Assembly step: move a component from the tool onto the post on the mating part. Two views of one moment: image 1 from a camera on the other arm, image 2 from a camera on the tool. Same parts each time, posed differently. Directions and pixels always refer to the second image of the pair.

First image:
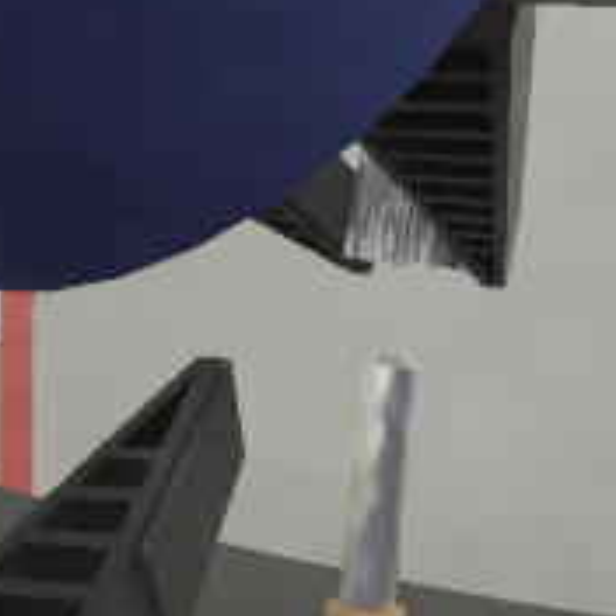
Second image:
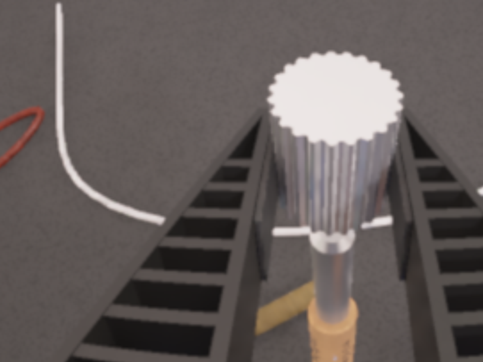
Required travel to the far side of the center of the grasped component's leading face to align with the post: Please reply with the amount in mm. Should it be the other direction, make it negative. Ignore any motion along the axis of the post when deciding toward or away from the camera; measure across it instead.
0.0
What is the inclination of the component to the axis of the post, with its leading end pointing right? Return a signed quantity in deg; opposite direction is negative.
-1

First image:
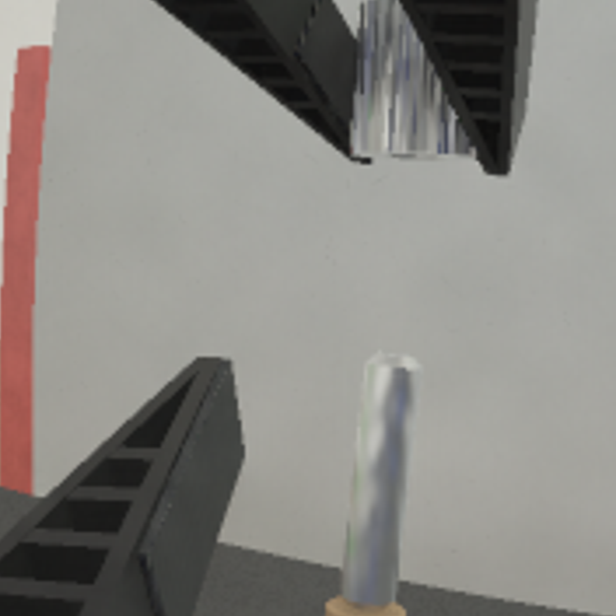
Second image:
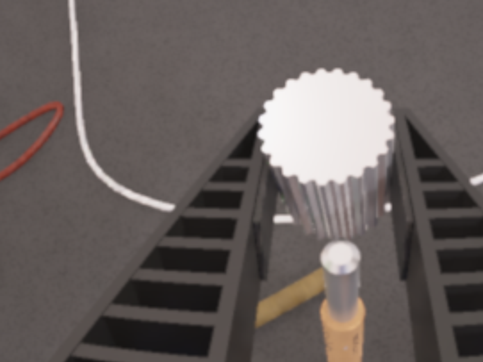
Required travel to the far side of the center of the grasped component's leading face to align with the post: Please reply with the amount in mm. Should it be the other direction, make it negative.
1.5
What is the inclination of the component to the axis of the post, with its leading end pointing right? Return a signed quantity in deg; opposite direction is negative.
3

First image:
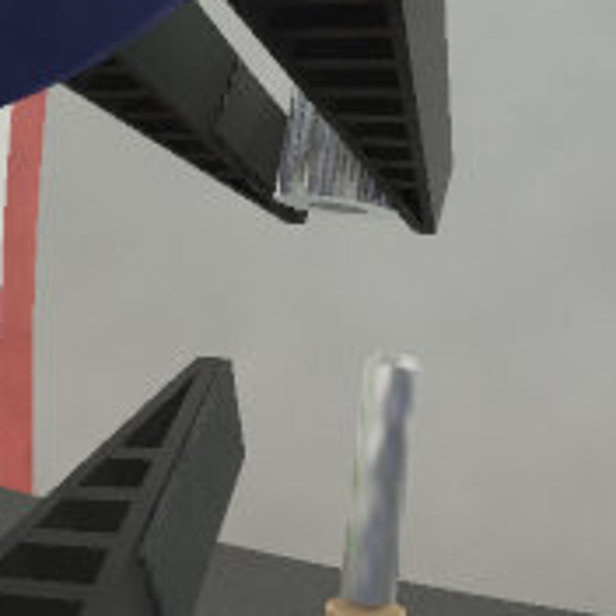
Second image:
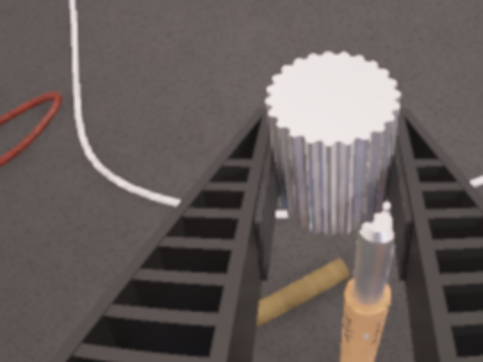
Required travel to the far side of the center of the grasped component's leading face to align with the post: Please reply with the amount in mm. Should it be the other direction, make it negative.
6.4
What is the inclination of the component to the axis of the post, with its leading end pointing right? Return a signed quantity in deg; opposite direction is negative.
1
